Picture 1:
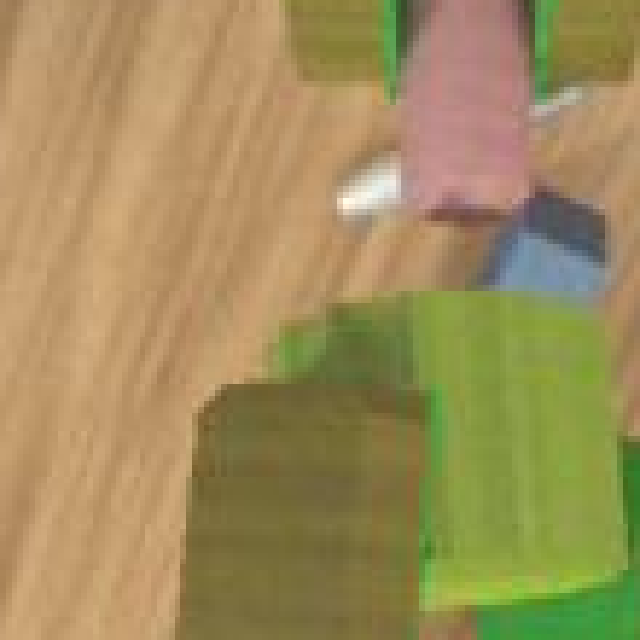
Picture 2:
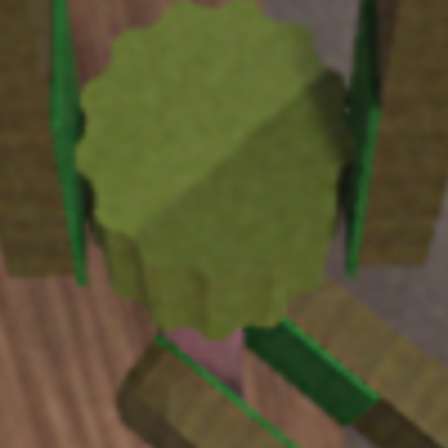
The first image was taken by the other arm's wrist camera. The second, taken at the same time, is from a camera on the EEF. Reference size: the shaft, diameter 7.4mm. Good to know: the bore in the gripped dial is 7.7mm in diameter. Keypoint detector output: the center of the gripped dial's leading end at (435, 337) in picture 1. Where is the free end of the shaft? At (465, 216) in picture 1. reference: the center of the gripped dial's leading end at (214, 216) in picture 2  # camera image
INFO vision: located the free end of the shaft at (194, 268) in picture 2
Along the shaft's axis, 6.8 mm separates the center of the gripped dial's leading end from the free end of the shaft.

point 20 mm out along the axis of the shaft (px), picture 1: (465, 583)
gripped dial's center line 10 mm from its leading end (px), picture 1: (449, 519)
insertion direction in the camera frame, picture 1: [0.00, -1.00, -0.04]
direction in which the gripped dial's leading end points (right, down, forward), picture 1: [-0.08, -1.00, 0.06]
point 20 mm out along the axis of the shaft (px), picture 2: (180, 126)
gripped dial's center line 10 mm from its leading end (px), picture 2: (214, 160)
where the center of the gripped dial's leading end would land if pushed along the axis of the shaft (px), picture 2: (217, 260)
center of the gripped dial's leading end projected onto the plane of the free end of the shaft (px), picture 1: (434, 212)
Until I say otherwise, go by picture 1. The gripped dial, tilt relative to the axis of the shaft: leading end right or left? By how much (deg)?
left, 4.5 deg
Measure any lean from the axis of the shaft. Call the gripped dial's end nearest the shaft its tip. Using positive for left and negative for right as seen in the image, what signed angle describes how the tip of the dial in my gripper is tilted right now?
4.5°
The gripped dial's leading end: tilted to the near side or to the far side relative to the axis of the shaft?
far side
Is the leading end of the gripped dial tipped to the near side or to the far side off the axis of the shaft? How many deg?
far side, 5.6 deg
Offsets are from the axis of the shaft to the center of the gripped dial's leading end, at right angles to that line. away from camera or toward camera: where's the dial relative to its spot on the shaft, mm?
toward camera, 1.1 mm
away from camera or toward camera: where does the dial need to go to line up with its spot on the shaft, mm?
away from camera, 1.1 mm
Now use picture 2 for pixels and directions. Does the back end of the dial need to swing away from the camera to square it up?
Yes
